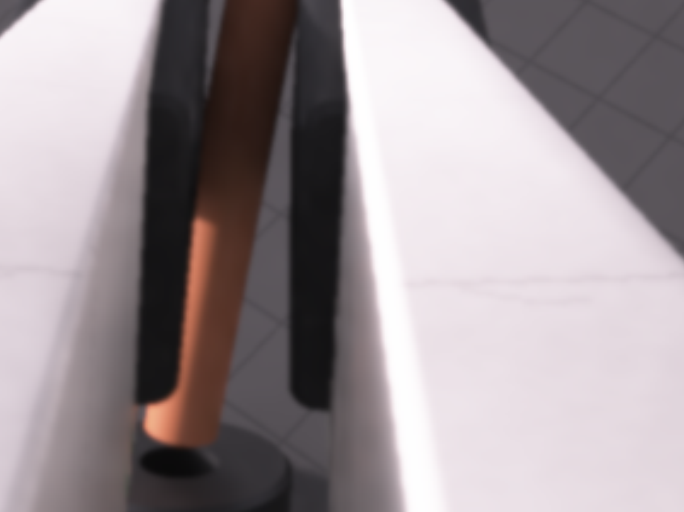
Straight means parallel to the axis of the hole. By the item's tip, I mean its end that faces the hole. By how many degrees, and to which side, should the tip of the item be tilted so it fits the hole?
7° to the right
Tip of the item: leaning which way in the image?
Left
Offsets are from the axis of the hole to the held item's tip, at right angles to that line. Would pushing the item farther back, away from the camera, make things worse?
Yes
